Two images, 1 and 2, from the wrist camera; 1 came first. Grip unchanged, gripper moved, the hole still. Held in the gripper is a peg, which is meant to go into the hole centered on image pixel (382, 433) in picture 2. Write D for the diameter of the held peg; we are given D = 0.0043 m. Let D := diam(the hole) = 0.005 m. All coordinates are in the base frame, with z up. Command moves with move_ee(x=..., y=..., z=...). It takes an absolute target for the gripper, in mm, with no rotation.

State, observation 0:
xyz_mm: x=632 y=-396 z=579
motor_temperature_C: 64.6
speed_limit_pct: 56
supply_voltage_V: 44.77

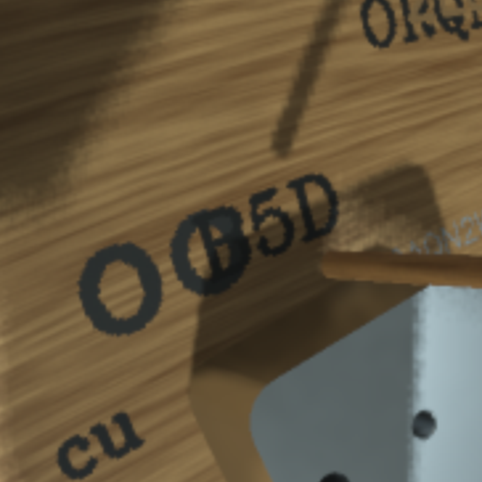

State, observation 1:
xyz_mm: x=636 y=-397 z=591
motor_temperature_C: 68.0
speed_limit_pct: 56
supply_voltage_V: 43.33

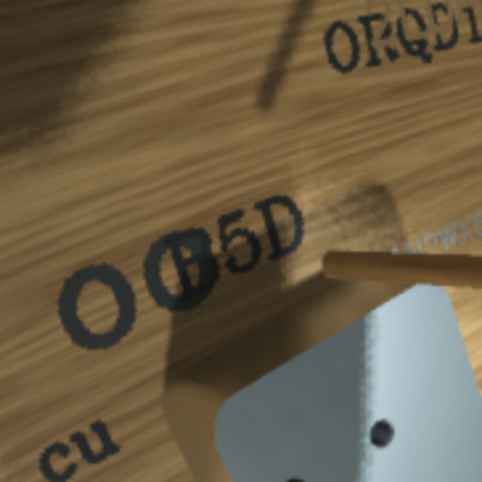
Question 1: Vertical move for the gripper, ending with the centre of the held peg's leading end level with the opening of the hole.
move_ee(x=636, y=-397, z=579)
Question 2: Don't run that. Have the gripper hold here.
move_ee(x=636, y=-397, z=591)
